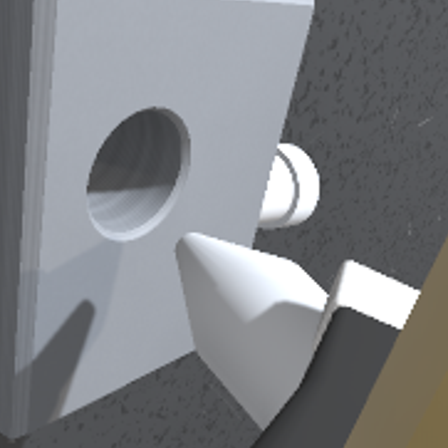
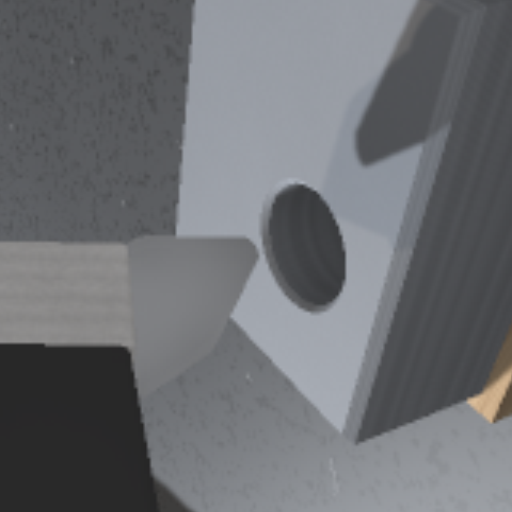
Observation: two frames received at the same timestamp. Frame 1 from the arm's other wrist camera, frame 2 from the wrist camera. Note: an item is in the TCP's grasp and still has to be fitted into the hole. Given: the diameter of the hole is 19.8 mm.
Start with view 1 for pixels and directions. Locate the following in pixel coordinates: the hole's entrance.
(142, 177)
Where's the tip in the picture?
(189, 246)
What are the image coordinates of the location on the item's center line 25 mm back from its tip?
(284, 348)
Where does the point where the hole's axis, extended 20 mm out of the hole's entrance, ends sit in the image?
(245, 240)
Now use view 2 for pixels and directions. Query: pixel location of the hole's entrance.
(300, 247)
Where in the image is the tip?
(245, 251)
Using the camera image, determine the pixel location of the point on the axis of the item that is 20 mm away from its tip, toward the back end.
(153, 307)
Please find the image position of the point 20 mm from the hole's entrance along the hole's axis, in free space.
(190, 282)
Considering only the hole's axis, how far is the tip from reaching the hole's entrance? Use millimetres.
12.3 mm
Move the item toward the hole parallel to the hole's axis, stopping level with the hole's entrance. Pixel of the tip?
(314, 229)
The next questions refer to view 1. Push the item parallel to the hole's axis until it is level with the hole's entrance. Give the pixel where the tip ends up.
(127, 207)
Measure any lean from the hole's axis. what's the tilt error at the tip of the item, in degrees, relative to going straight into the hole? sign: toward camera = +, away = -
-14.1°
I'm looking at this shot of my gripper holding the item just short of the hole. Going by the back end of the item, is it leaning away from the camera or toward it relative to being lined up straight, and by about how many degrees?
Toward the camera, 14.1°
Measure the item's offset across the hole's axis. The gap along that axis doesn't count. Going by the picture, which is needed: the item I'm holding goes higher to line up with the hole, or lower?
higher
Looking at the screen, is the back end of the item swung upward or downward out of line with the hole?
downward
